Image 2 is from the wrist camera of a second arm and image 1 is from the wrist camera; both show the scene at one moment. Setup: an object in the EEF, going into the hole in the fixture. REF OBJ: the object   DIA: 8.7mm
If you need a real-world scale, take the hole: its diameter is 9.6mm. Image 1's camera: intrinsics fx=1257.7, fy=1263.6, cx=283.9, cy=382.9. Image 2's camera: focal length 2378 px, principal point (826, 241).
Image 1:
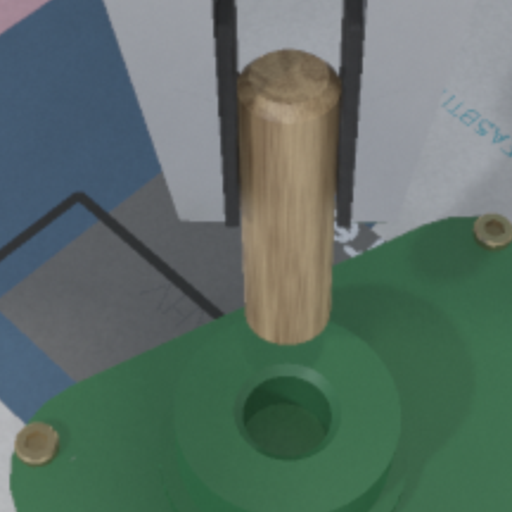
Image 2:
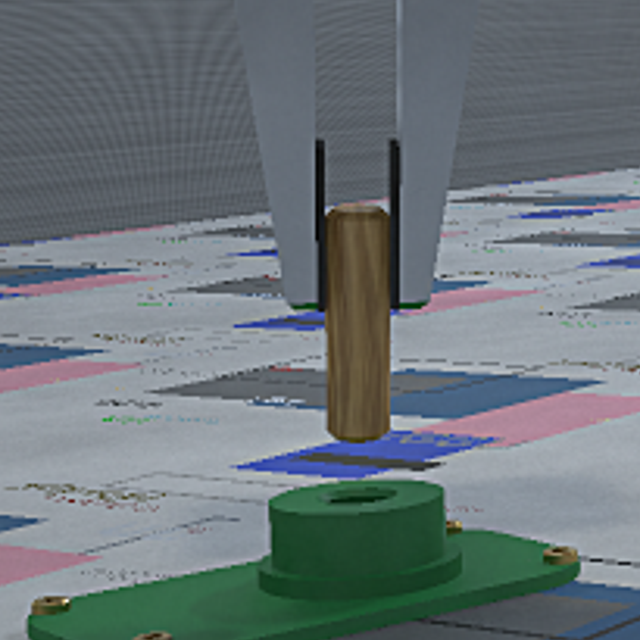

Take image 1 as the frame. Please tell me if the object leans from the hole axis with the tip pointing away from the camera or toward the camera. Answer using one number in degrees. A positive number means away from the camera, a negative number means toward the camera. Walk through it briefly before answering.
If it were straight, the object would be seen about 31° from end-on
It's seen about 38° from end-on
Its rear end leans 38 - 31 = 7° away from the camera, so its tip points toward the camera
Answer: -7
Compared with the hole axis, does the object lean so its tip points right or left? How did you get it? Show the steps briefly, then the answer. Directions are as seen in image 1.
Tip at (287, 316)
30 mm back along its center line: (288, 95)
If it were straight, that would be at (304, 126)
The difference has a component of 19.0 px left
At about 12.12 px/mm, that's 19.0 / 12.12 = 1.6 mm
Its rear end leans asin(1.6 / 30) = 3° that way, so its tip points right
Answer: Right
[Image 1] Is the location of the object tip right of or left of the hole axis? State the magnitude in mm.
Left, 1.0 mm
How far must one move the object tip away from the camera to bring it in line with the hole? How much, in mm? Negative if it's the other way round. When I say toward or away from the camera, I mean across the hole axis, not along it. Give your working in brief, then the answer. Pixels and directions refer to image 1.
Image 1: tip at (287, 316), hole at (287, 411)
Image 2: tip at (358, 436), hole at (357, 495)
Let g be the gap along the axis, d the offset away from image 1's camera, and s the offset to the right in image 1
s ≈ -1.0 mm
In image 1 it looks 9.6 mm out along the axis: 0.45 g + 0.89 d + 0.01 s = 9.6
In image 2 it looks 8.2 mm out along the axis: 0.98 g - 0.19 d + 0.01 s = 8.2
Solving: g = 9.5 mm, d = 6.0 mm
Answer: -6.0
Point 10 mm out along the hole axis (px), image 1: (292, 366)
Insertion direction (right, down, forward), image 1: [-0.04, 0.47, 0.88]
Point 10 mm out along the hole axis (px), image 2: (353, 425)
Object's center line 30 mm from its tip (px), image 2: (357, 223)
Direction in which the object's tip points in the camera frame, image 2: [-0.03, 0.98, 0.19]
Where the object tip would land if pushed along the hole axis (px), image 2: (361, 503)
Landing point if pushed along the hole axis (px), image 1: (283, 361)
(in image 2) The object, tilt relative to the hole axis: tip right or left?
Left
